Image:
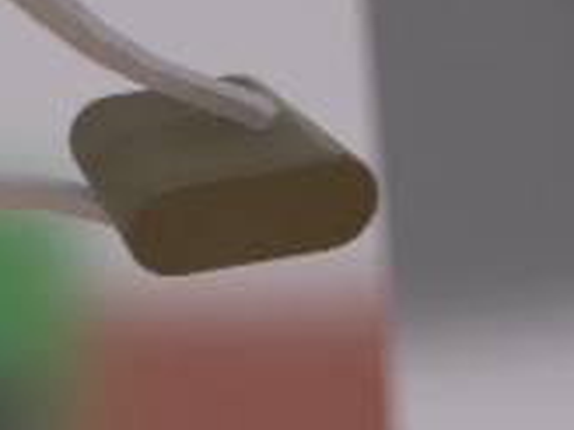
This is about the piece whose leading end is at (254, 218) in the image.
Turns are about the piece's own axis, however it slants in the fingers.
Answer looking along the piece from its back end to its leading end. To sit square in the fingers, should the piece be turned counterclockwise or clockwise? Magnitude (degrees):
17° counterclockwise
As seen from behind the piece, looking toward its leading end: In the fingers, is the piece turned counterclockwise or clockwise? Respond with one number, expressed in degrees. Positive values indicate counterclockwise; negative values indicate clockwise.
-17
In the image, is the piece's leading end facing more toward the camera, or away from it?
toward
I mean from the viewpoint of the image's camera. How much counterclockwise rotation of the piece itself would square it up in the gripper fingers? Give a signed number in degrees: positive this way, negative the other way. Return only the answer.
-17
